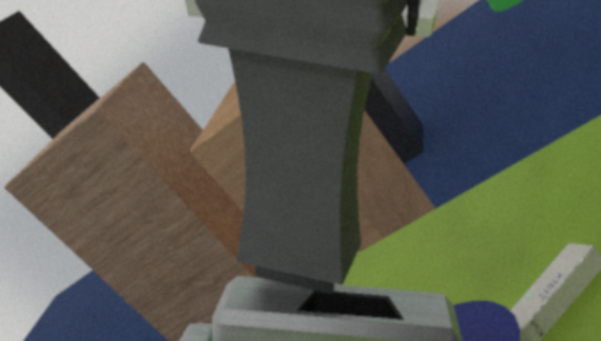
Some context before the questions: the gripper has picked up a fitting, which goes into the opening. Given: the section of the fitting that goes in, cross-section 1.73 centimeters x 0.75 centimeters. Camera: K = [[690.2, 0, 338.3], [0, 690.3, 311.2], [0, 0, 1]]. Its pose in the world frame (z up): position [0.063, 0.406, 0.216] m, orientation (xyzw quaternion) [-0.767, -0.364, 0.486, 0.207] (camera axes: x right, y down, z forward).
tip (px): [299, 275]
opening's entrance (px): [351, 303]
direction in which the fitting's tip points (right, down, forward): [-0.06, 0.75, 0.65]
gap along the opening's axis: 1.3 mm
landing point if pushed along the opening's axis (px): [299, 281]
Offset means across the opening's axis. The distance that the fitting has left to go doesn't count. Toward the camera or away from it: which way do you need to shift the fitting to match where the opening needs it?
Toward
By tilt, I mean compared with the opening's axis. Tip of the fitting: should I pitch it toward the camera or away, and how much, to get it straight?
Toward, 14.2°
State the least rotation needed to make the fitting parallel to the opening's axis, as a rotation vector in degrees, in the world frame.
[-4, -10, 9]
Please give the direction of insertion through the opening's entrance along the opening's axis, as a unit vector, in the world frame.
[-0.11, -0.65, -0.75]
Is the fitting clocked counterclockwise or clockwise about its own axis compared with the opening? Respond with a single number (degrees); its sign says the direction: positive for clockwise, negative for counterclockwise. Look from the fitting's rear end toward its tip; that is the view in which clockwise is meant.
+12.7
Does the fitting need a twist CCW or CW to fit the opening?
It needs a 12.7° twist CCW.
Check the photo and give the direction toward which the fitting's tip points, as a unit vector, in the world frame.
[-0.33, -0.56, -0.76]
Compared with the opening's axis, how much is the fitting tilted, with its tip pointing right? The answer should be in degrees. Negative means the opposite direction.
+0.7
